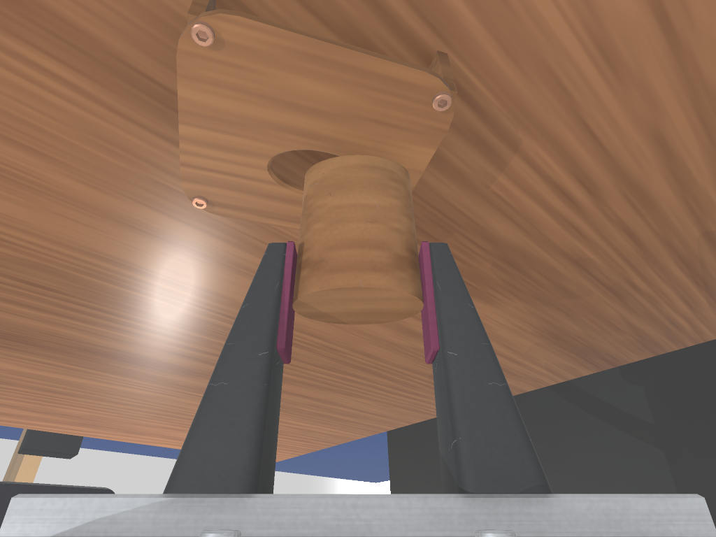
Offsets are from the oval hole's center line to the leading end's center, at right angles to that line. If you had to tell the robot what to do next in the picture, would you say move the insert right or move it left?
I'd say move it left.
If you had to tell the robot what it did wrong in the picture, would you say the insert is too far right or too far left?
I'd say it's too far right.
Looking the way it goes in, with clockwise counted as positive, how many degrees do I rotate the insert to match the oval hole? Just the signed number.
+17.6
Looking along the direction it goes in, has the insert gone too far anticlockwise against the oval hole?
Yes
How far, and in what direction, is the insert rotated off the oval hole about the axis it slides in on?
17.6 degrees counterclockwise
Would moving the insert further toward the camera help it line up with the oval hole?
No
